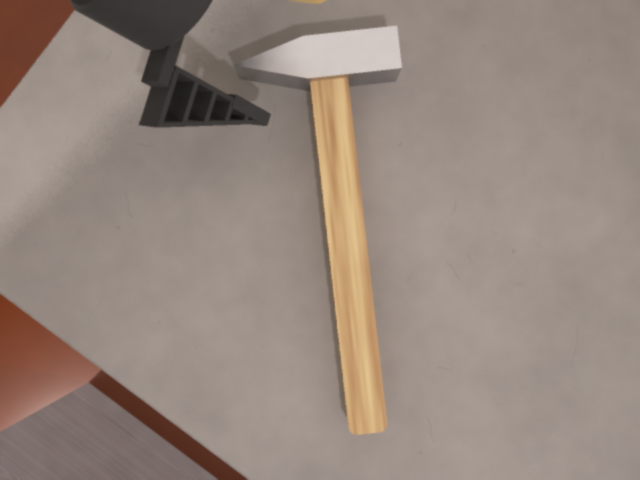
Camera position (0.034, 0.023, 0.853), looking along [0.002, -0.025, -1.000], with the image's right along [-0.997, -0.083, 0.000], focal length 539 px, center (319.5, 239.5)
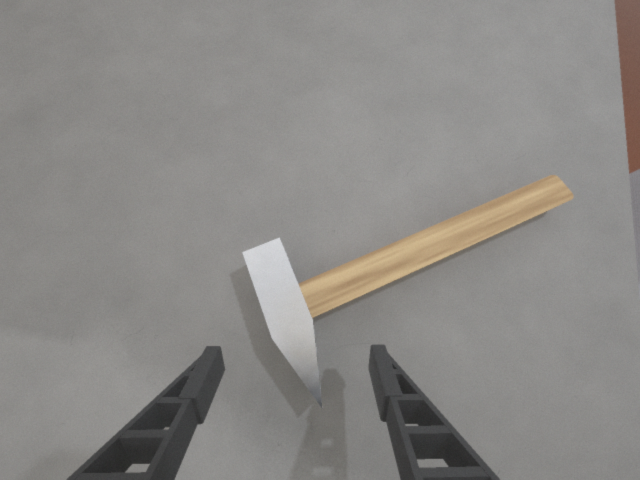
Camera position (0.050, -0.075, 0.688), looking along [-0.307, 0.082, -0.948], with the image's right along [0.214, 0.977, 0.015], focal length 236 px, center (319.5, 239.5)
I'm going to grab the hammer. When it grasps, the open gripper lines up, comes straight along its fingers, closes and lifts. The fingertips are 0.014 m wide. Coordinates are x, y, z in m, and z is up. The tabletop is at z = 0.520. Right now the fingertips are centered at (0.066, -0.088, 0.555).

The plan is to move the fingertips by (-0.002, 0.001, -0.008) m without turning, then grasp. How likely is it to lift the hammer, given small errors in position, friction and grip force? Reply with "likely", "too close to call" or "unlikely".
unlikely
